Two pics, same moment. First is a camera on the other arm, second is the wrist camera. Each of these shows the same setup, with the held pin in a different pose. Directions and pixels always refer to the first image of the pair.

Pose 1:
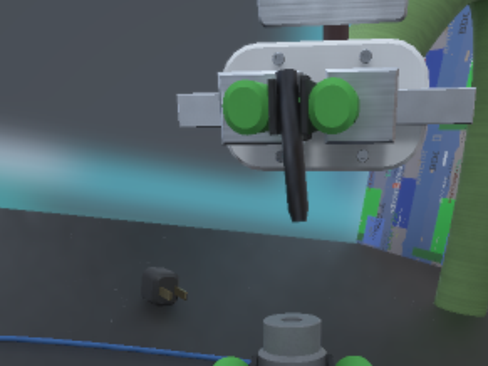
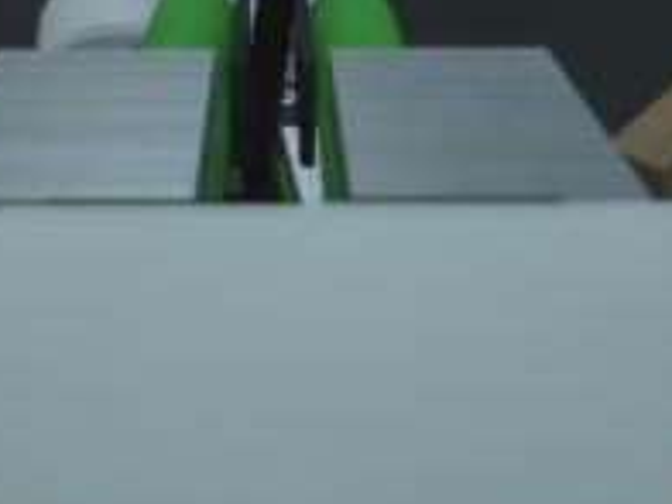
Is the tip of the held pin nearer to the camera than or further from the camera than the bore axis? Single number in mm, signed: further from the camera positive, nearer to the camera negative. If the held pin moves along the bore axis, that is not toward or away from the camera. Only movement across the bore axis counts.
-7.6
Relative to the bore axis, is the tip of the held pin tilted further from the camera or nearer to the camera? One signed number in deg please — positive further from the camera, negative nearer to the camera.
-1
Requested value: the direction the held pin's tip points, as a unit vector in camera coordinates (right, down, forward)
[0.09, 0.98, 0.18]

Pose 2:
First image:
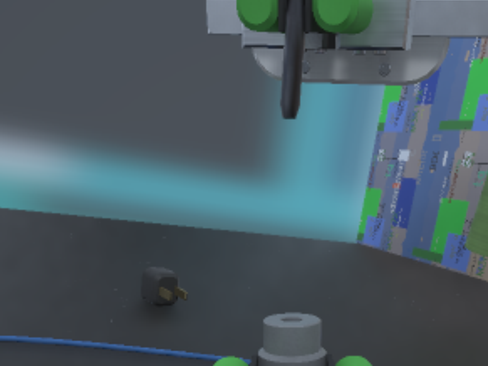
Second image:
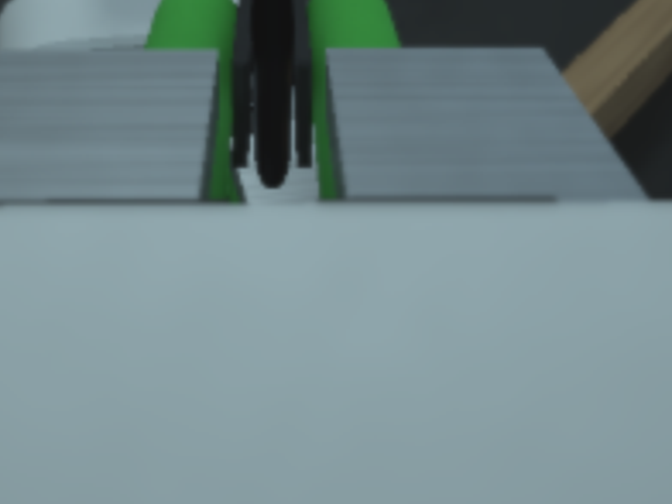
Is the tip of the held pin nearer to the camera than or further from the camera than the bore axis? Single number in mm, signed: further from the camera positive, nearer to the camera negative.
5.8
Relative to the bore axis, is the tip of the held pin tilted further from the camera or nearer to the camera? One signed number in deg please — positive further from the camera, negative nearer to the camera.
1
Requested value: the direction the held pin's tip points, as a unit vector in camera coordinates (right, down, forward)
[-0.08, 0.97, 0.21]

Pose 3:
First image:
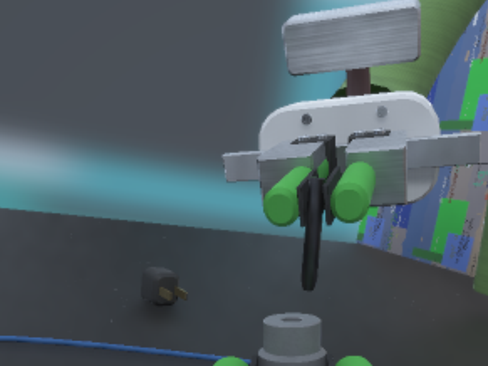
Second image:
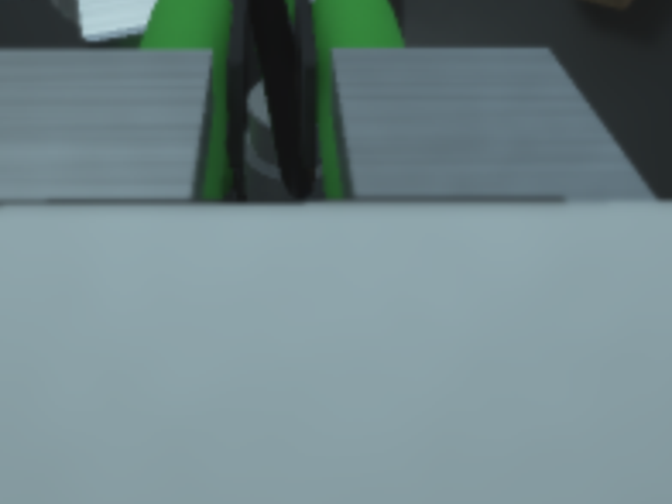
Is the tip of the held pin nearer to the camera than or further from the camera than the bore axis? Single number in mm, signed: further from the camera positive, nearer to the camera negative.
25.7
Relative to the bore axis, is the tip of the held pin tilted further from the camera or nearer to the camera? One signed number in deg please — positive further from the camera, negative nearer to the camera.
5
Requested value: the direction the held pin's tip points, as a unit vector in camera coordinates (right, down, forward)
[-0.08, 0.95, 0.29]
